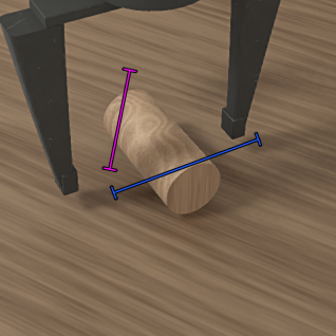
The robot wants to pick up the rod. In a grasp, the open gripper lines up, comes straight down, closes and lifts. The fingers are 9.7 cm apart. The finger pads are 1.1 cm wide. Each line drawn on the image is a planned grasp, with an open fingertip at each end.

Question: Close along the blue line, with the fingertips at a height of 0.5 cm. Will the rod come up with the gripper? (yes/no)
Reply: yes
